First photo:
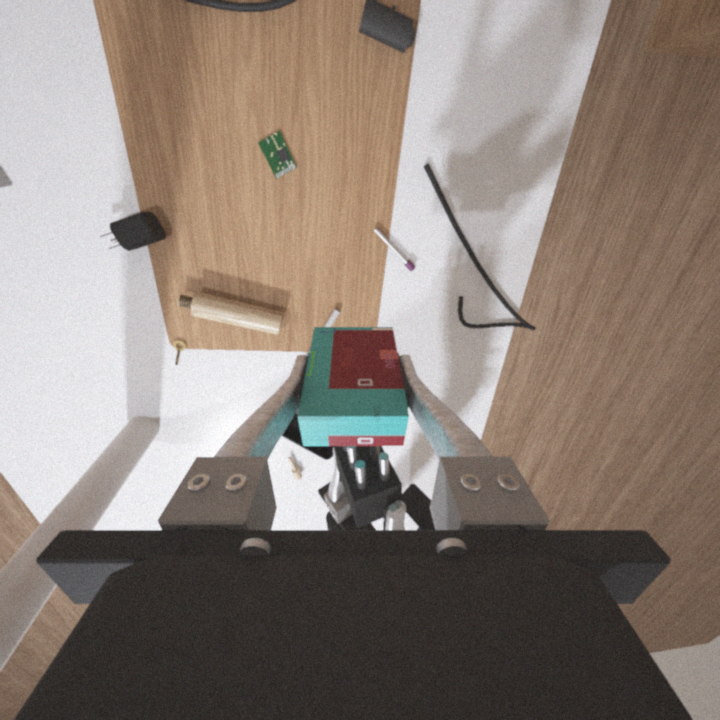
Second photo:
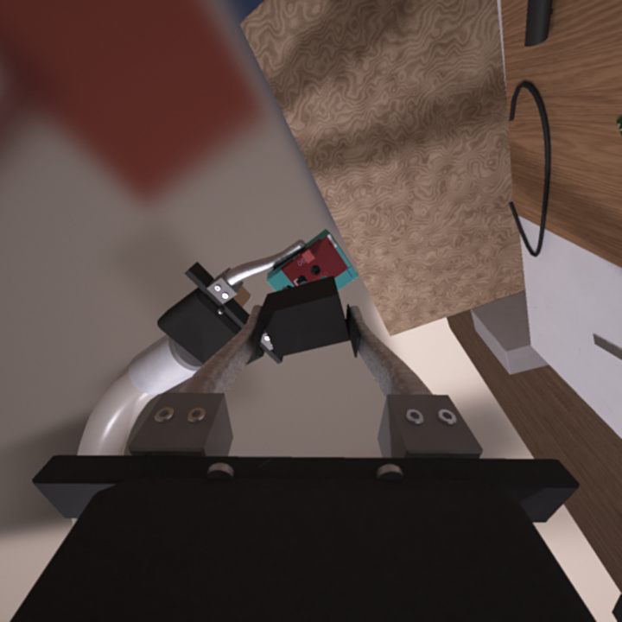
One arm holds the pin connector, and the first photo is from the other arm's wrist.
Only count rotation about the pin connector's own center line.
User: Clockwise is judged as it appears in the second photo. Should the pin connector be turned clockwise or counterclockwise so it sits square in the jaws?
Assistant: Clockwise
